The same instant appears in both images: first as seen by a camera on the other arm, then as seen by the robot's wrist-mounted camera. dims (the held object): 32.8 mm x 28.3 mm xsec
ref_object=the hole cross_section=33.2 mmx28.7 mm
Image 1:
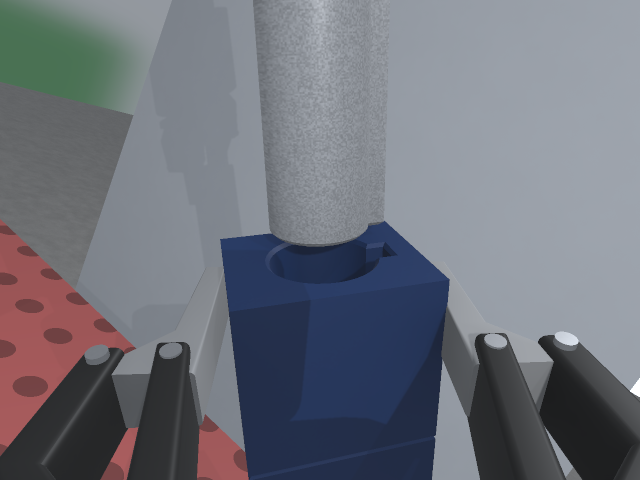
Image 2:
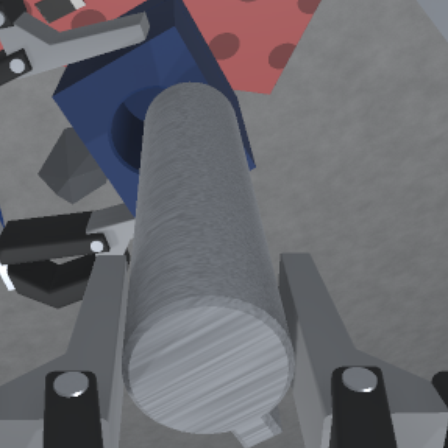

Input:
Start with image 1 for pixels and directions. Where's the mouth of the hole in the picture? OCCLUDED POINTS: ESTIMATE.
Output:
[322, 257]
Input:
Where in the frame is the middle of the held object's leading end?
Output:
[318, 228]
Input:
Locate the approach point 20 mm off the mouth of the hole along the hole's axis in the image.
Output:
[320, 185]
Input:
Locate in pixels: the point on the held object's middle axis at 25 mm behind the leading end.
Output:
[316, 141]
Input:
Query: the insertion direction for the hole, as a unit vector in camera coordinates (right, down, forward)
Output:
[0.03, 0.92, 0.38]
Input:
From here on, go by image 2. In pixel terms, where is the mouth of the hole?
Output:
[156, 133]
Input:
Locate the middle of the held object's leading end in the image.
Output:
[190, 125]
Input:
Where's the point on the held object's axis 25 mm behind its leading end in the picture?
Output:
[192, 156]
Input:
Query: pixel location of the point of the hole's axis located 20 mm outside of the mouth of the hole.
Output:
[155, 157]
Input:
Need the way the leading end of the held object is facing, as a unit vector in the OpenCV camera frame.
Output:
[-0.02, -0.44, 0.90]
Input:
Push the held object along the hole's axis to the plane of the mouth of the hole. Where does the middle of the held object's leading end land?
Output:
[190, 121]
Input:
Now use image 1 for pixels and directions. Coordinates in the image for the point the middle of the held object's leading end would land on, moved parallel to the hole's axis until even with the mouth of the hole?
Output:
[319, 241]
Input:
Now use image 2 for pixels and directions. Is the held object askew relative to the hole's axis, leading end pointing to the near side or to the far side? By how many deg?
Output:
0.0 degrees
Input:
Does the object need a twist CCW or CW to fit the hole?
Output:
It needs a 2.2° twist CW.
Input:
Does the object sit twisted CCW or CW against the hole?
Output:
It sits twisted 2.2° CCW.
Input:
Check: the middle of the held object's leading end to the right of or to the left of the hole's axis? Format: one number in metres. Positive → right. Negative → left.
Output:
0.0105
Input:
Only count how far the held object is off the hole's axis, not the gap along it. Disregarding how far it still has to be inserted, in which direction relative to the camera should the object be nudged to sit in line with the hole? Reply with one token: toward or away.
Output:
away
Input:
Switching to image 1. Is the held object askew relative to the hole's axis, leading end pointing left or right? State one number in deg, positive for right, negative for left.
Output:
0.0
